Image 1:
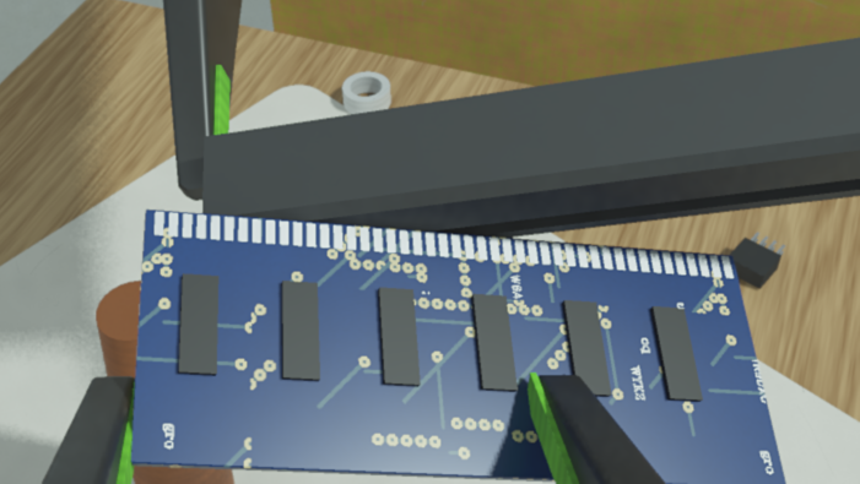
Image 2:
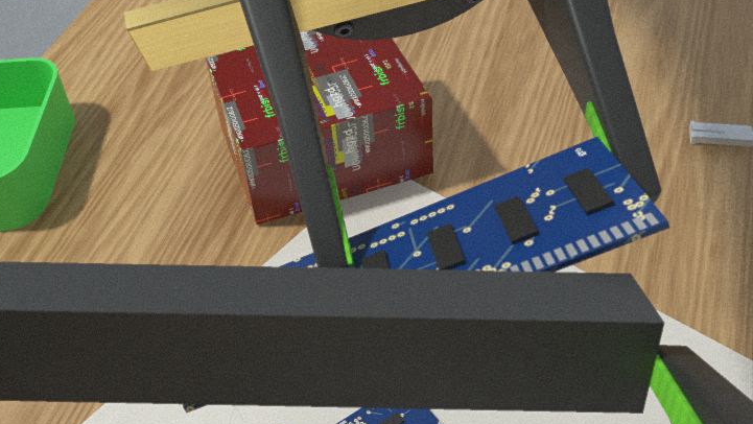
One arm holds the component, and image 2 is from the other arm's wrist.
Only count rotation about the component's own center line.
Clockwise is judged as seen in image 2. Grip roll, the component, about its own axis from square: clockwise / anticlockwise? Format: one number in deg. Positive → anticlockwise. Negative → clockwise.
11

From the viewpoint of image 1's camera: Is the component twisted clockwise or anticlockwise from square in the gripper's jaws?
clockwise
